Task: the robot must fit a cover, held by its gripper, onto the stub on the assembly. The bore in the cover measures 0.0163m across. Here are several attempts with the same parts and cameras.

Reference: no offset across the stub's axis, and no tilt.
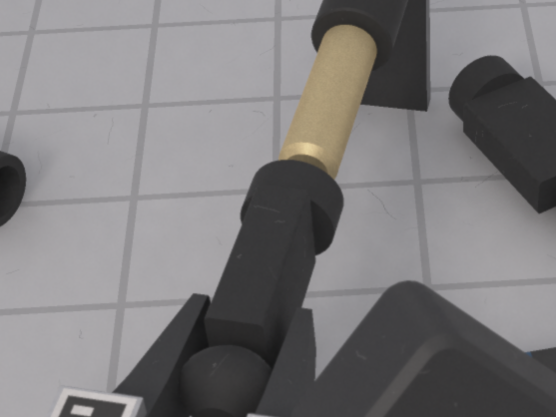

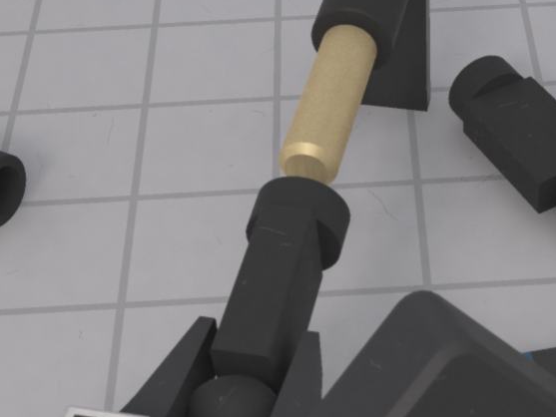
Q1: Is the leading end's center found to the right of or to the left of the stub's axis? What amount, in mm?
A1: right, 2 mm
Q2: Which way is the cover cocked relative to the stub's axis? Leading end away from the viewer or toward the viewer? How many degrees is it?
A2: toward, 4°
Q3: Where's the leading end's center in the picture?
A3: (304, 208)

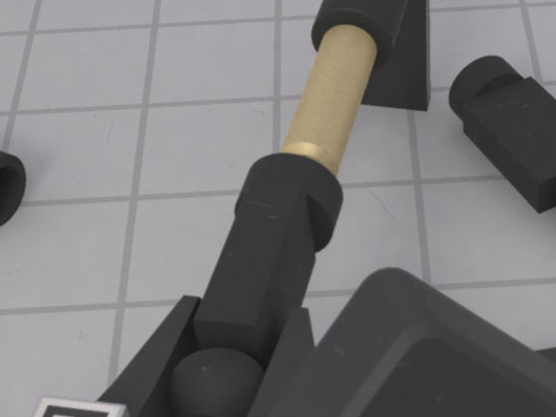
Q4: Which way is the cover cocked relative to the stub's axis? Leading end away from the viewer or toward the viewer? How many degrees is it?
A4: 0°
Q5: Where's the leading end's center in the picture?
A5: (295, 188)

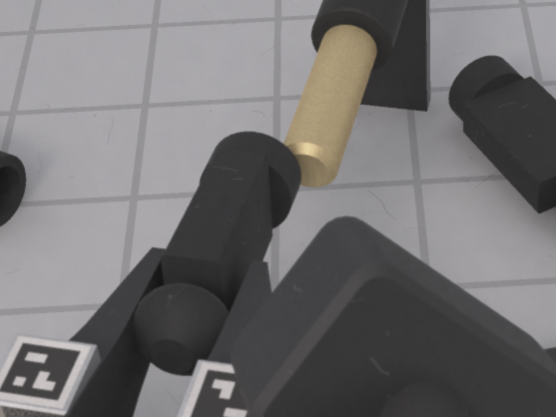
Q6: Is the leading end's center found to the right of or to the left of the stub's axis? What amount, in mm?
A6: left, 11 mm
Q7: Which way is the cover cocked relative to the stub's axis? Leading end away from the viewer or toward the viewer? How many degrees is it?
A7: away, 8°
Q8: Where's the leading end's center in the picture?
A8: (256, 169)

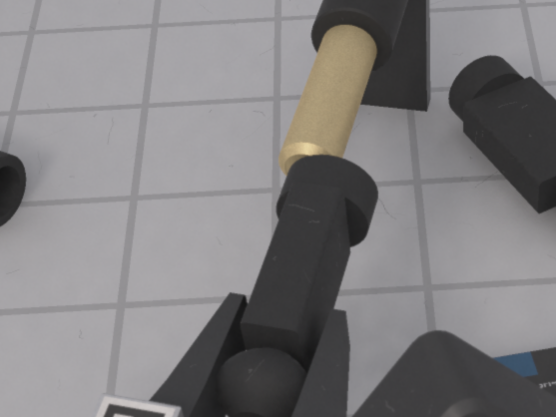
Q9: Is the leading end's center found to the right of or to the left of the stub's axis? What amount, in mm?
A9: right, 7 mm
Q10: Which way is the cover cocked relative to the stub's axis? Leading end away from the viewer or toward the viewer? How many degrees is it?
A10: toward, 5°
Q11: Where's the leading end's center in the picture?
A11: (333, 185)
